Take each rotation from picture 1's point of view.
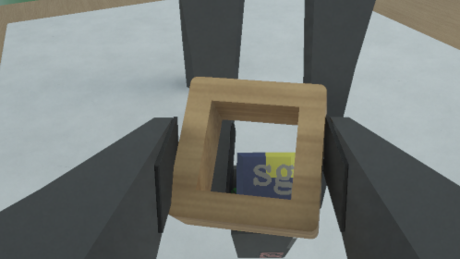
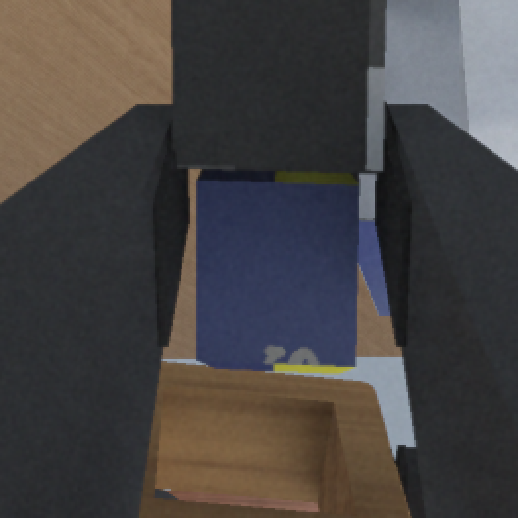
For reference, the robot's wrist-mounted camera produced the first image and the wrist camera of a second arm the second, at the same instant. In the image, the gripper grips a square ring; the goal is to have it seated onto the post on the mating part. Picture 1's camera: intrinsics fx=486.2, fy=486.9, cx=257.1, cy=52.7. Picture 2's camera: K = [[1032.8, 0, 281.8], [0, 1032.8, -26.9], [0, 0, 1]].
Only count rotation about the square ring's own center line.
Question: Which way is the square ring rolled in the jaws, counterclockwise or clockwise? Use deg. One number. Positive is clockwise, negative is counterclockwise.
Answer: 7.6
